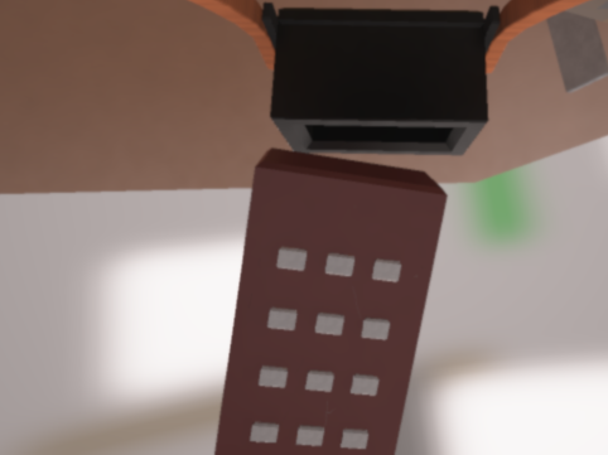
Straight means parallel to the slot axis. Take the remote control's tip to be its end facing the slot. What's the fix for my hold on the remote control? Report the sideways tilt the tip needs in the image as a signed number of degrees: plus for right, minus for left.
-9°

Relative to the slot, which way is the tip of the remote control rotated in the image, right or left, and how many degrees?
Right, 9 degrees

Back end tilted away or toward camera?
away

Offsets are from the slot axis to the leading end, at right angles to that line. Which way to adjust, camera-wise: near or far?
Far.

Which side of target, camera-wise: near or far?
Near.

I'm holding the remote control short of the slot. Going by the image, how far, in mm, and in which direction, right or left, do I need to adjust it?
5.8 mm, right

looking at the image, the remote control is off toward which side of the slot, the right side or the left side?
the left side

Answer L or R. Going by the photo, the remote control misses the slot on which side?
L
